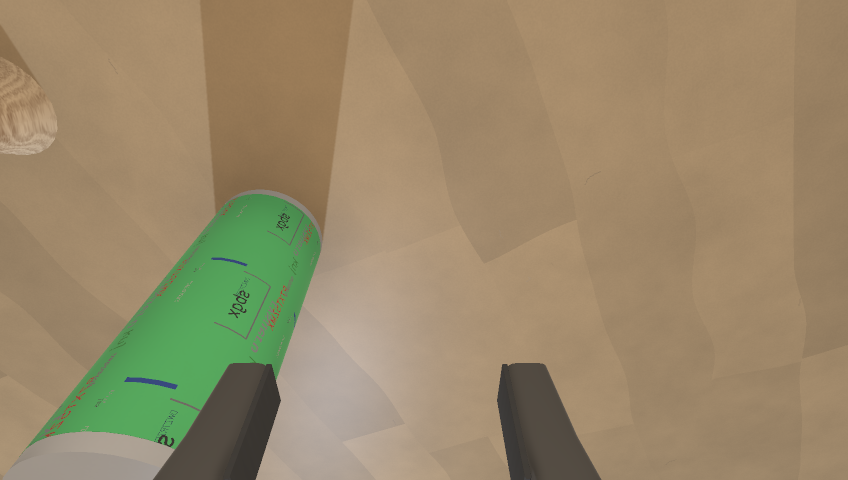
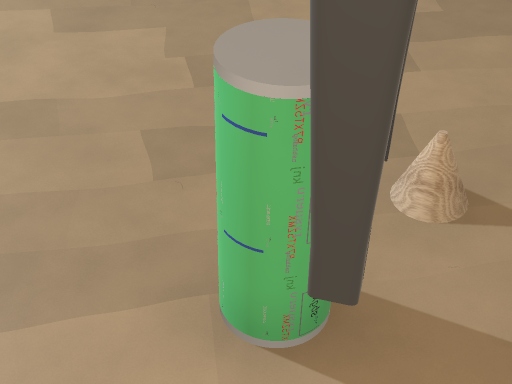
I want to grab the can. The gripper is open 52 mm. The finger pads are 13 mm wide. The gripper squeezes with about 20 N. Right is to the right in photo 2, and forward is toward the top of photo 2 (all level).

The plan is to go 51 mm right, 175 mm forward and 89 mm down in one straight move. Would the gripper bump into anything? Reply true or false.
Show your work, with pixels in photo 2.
Path of the gripper's tip: [354, 209] to [393, 132]
Height above the table: 123 mm to 34 mm
Nothing is in the way.
Answer: false
